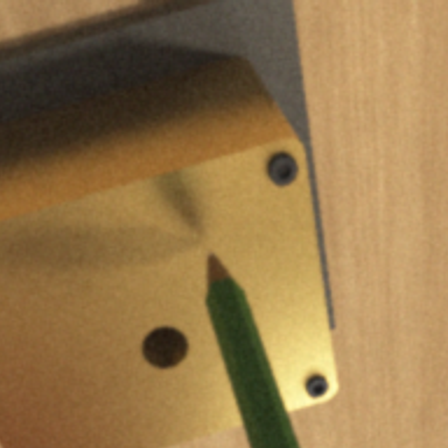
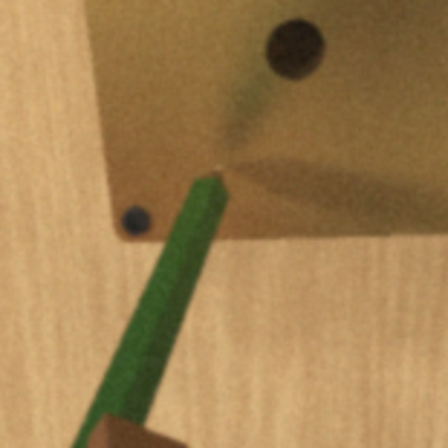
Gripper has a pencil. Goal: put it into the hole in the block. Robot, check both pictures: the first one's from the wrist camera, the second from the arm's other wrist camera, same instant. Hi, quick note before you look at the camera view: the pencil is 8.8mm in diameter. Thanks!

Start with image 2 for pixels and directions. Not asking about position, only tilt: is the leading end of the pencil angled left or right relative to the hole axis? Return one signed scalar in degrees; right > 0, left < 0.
-1
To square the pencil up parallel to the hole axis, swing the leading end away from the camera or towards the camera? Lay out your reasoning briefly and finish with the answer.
If it were straight, the pencil would be seen about 22° from end-on
It's seen about 19° from end-on
Its rear end leans 22 - 19 = 3° towards the camera, so its leading end points away from the camera
Answer: Towards
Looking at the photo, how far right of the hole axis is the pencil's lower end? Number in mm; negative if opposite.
-4.8
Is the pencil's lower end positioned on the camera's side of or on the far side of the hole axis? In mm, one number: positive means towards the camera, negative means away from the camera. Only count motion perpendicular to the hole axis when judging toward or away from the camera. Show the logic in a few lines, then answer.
Image 2: leading end at (219, 167), hole at (295, 50)
Image 1: leading end at (208, 249), hole at (165, 347)
Let g be the gap along the axis, d the offset away from image 2's camera, and s the offset to the right in image 2
s ≈ -4.8 mm
In image 2 it looks 26.0 mm out along the axis: 0.28 g + 0.96 d + 0.03 s = 26.0
In image 1 it looks -17.1 mm out along the axis: 0.54 g - 0.75 d - 0.37 s = -17.1
Solving: g = 2.0 mm, d = 26.6 mm
Answer: -26.6
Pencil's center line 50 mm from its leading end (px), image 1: (256, 390)
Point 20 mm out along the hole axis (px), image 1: (180, 395)
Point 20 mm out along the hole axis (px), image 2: (282, 81)
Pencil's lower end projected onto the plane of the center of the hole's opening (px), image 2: (221, 164)
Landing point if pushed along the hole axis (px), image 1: (206, 244)
